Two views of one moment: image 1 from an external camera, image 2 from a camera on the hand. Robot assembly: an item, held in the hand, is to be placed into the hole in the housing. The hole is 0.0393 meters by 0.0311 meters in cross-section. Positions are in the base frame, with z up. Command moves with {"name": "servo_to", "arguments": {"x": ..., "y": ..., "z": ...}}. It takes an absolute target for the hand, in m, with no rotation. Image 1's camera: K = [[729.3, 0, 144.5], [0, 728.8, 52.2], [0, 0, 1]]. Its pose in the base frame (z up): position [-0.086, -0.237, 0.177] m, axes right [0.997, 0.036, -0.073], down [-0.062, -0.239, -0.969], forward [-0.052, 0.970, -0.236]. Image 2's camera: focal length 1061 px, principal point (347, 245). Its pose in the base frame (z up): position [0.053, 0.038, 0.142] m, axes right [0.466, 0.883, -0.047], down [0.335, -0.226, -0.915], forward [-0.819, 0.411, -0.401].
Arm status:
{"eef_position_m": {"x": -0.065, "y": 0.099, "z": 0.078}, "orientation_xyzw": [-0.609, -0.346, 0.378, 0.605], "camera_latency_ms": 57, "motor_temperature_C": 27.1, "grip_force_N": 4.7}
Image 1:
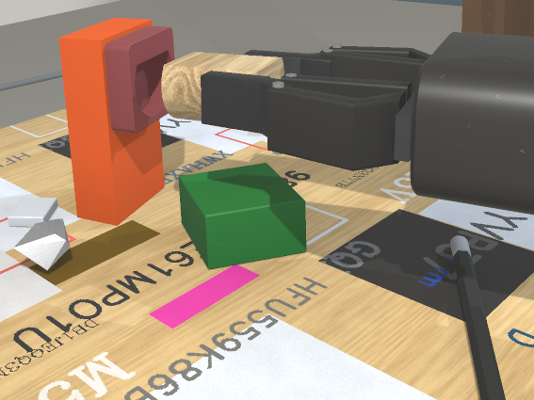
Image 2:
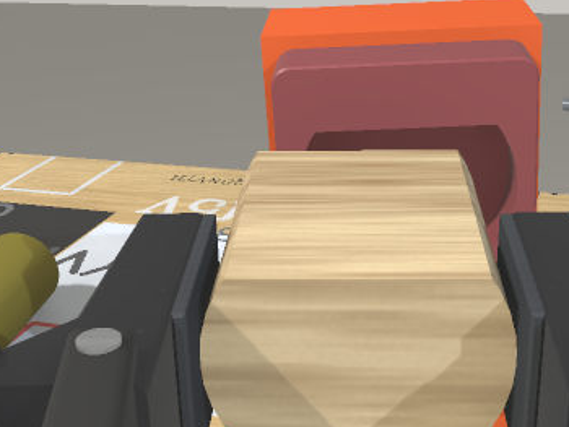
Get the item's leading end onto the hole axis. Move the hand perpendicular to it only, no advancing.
{"name": "servo_to", "arguments": {"x": -0.061, "y": 0.107, "z": 0.074}}

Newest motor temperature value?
27.1 C

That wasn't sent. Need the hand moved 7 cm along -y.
{"name": "servo_to", "arguments": {"x": -0.065, "y": 0.029, "z": 0.078}}
